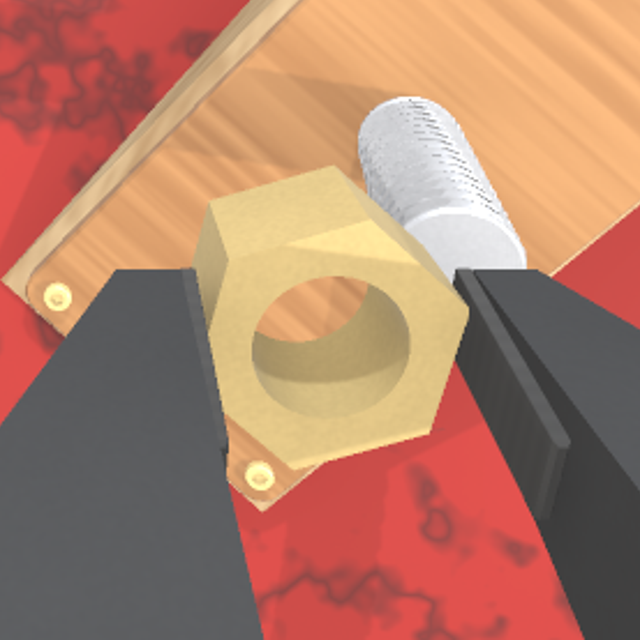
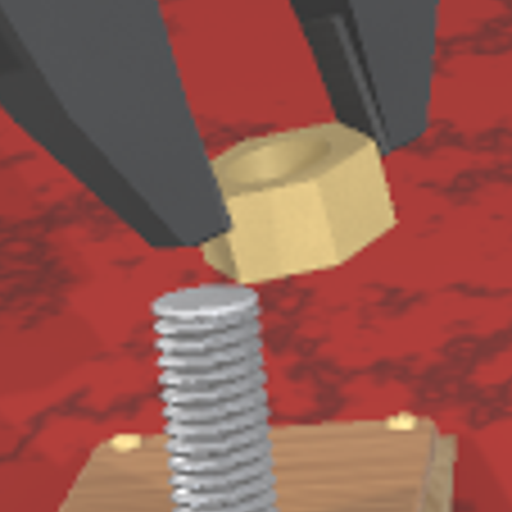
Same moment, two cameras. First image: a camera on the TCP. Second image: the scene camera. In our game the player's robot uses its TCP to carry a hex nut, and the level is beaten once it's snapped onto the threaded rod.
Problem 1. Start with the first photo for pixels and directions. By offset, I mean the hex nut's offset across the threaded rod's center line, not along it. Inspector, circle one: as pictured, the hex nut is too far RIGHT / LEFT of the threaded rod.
Left
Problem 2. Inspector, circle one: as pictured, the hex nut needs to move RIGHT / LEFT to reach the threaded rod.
Right
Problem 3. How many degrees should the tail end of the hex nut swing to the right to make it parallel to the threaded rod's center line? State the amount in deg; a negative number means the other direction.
-11
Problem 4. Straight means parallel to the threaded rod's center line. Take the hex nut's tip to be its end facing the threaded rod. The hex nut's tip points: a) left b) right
a
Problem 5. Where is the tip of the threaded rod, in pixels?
[456, 269]
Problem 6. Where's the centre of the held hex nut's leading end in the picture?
[298, 278]
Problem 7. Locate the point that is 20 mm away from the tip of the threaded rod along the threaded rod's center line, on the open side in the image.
[496, 375]
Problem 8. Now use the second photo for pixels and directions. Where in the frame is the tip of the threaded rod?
[204, 297]
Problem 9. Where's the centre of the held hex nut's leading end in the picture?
[301, 244]
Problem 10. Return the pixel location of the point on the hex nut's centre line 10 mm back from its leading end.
[284, 182]
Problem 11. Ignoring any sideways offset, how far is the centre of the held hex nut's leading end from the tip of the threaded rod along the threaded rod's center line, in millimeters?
4.2 mm
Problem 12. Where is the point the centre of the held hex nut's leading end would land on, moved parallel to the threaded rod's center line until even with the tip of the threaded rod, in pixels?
[303, 271]
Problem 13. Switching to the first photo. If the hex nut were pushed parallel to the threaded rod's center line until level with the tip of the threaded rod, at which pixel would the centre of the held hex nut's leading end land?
[297, 260]
